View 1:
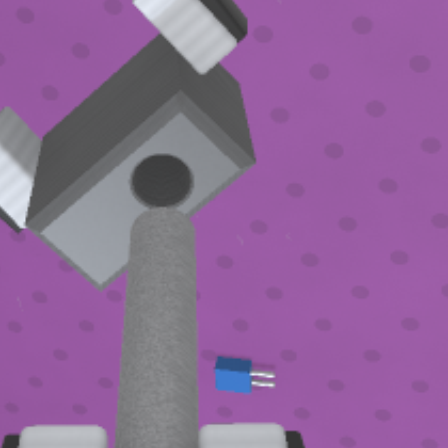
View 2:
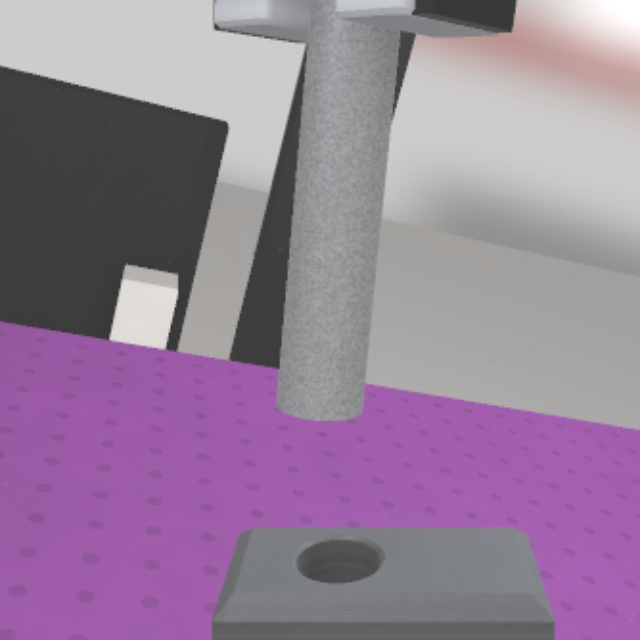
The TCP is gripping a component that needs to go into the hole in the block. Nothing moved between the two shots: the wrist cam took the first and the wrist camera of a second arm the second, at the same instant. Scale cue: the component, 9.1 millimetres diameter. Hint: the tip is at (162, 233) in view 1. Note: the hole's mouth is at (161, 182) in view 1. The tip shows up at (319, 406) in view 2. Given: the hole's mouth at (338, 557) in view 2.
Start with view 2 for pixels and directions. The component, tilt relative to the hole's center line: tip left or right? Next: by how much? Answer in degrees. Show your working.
Tip at (319, 406)
30 mm back along its center line: (346, 120)
If it were straight, that would be at (315, 118)
The difference has a component of 31.1 px right
At about 9.99 px/mm, that's 31.1 / 9.99 = 3.1 mm
Its rear end leans asin(3.1 / 30) = 6° that way, so its tip points left
Final answer: 6 degrees left
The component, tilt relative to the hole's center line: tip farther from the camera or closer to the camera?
Closer
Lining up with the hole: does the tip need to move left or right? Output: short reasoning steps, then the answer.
Tip at (319, 406), hole at (338, 557)
Gap along the axis ≈ 18.5 mm
Pushed straight in, it lands at (321, 567)
Its miss has a component of 17.0 px left
Scale that way ≈ 9.05 px/mm
Offset = 17.0 / 9.05 = 1.9 mm
Final answer: Right
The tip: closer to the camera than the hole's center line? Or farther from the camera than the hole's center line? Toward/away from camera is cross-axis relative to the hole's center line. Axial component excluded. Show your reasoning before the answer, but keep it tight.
View 2: tip at (319, 406), hole at (338, 557)
View 1: tip at (162, 233), hole at (161, 182)
Let g be the gap along the axis, d the offset away from view 2's camera, and s the offset to the right in view 2
s ≈ -1.9 mm
In view 2 it looks 15.1 mm out along the axis: 0.87 g + 0.5 d + 0.01 s = 15.1
In view 1 it looks -0.1 mm across the axis (right is positive): 0.72 d - 0.7 s = -0.1
Solving: g = 18.5 mm, d = -2.0 mm
Final answer: Closer
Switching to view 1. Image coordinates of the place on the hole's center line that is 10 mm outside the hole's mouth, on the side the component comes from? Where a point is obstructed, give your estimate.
(162, 216)
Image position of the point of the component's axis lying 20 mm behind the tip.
(159, 342)
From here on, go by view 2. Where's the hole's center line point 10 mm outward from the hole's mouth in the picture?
(337, 473)
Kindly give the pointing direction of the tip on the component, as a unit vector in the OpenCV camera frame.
[-0.10, 0.99, 0.13]
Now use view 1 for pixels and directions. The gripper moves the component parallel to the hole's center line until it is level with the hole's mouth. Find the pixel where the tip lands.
(161, 167)
